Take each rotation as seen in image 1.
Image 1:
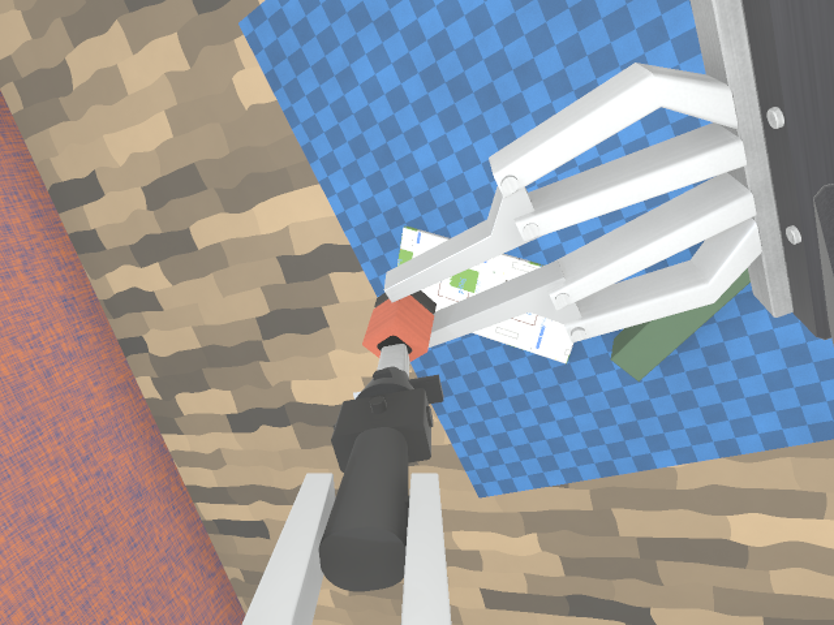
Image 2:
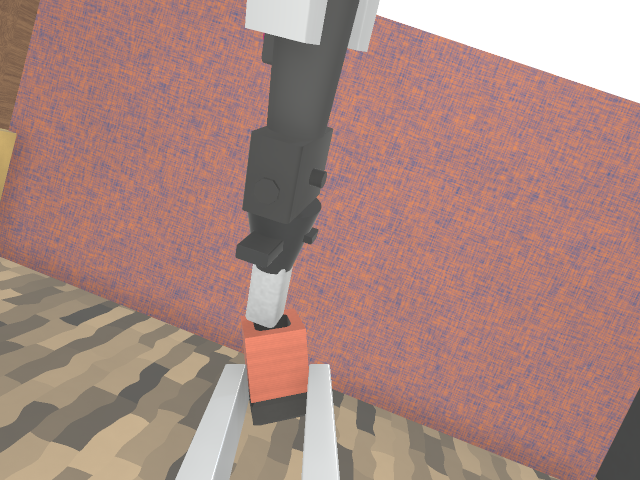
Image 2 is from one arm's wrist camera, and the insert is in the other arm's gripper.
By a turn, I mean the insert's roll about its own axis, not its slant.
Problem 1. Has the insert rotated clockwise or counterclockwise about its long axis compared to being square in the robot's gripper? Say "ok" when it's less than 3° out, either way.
Counterclockwise
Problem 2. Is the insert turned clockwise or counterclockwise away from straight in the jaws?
Counterclockwise
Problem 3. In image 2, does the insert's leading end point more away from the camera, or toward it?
Away
